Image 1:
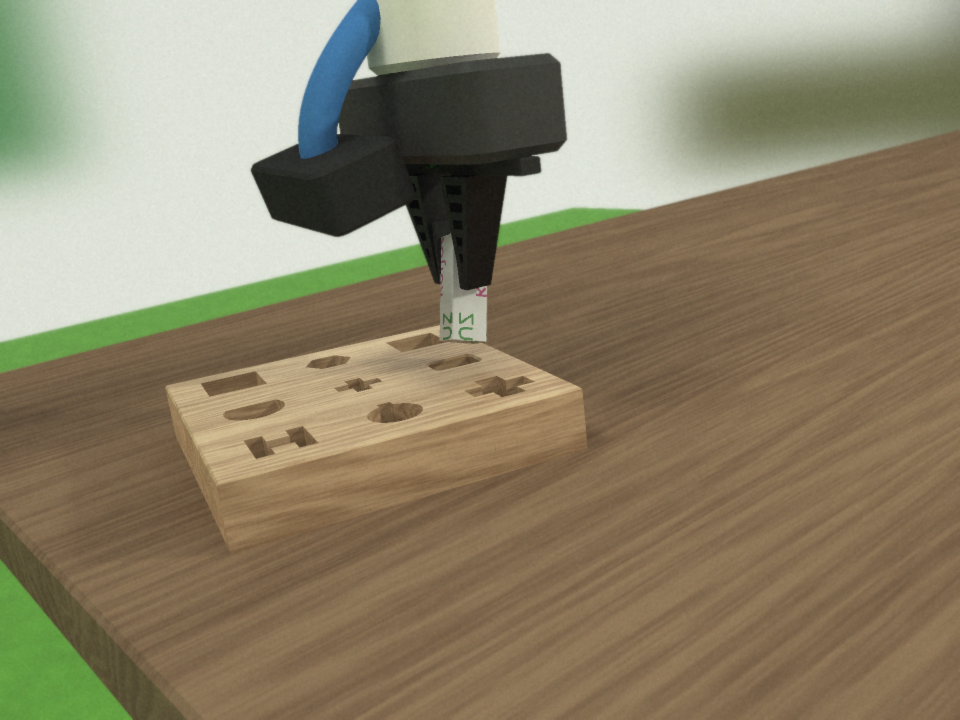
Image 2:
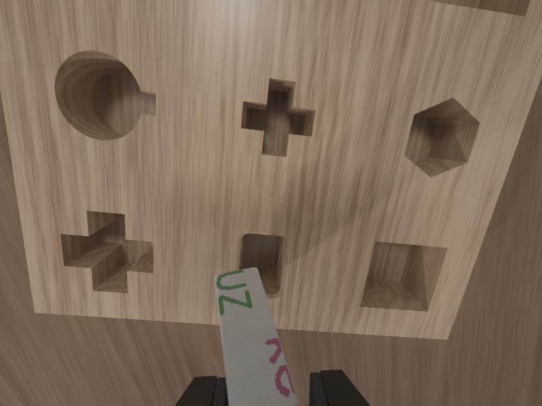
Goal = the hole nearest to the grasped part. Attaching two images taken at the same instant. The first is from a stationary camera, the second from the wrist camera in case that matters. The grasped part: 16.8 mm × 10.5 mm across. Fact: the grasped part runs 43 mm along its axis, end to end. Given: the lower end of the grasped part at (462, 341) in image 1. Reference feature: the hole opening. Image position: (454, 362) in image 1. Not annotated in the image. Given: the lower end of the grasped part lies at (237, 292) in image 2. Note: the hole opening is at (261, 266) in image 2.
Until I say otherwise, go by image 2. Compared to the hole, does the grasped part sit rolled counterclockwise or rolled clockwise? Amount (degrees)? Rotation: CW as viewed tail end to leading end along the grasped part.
counterclockwise, 8°
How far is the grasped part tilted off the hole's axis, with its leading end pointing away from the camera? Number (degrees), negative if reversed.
-16
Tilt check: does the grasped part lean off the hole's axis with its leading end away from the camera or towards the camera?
towards
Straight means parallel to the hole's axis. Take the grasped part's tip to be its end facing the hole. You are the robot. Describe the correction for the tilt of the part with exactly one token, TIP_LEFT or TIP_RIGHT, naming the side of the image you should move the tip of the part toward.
TIP_RIGHT
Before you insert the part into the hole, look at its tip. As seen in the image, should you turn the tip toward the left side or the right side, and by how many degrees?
The right side, 15 degrees
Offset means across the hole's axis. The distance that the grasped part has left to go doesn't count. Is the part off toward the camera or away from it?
away
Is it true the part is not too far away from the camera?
No
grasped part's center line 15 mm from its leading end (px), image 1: (463, 304)
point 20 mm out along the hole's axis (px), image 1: (447, 314)
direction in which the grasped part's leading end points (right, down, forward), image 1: [-0.01, 1.00, -0.07]
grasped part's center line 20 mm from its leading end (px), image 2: (254, 376)
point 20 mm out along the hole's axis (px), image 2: (261, 314)
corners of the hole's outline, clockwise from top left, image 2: (241, 233), (288, 237), (279, 296), (236, 293)
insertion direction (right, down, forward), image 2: [-0.04, -0.26, 0.96]
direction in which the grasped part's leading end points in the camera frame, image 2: [-0.27, -0.52, 0.81]
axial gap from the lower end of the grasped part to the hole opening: 9.2 mm
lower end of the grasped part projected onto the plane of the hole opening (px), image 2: (240, 273)
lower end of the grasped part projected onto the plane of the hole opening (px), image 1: (465, 363)
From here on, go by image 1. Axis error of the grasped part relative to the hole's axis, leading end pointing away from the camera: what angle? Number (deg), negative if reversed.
-20
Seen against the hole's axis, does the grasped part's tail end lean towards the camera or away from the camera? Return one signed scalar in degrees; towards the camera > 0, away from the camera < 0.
-20
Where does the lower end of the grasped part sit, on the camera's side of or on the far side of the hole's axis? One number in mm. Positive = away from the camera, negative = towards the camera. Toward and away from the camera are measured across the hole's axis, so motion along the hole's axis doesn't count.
-4.4
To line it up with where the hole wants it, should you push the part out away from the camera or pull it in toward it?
Push out
